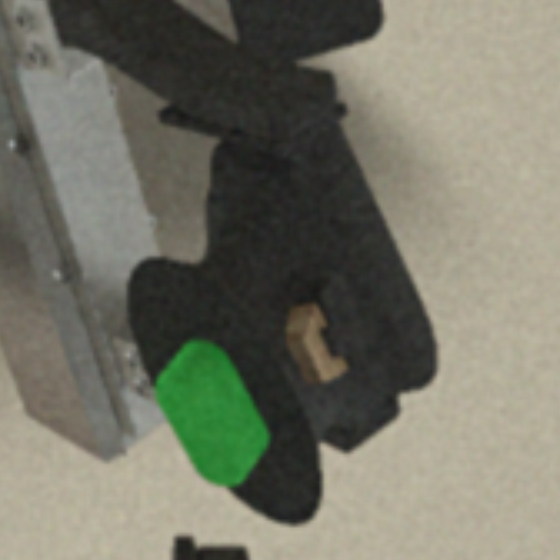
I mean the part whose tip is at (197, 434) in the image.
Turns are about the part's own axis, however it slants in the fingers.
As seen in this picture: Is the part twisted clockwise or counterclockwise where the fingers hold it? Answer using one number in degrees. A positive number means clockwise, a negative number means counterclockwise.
-14.3

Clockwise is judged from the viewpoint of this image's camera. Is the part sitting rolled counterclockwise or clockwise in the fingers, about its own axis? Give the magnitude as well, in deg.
counterclockwise, 14.3°

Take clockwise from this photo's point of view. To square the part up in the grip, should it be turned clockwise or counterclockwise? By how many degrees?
clockwise, 14.3°
